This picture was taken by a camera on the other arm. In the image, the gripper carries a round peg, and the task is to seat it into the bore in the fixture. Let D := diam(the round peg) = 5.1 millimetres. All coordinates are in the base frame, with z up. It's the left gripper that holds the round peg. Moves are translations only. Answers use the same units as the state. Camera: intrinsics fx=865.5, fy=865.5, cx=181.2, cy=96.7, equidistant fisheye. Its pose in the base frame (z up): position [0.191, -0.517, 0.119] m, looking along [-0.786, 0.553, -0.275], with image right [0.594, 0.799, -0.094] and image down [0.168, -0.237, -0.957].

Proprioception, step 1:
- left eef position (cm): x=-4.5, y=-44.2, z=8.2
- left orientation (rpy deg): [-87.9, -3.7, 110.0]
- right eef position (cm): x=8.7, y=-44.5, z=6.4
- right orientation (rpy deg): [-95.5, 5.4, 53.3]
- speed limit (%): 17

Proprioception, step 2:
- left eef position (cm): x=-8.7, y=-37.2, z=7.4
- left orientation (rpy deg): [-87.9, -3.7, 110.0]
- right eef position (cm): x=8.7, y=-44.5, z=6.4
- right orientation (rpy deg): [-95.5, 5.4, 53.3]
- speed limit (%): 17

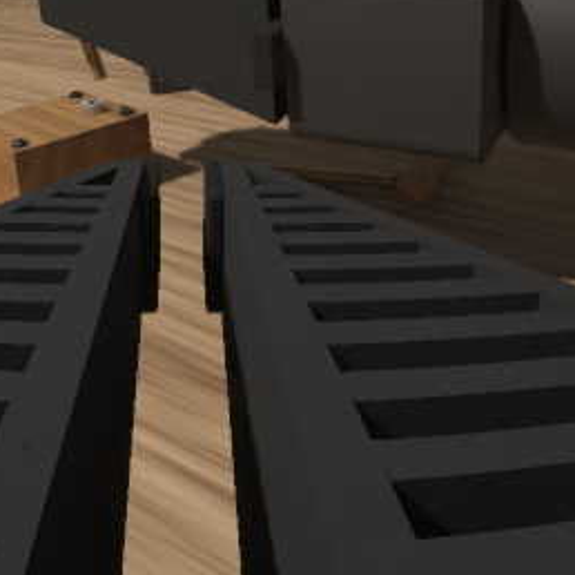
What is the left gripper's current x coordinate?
-8.7
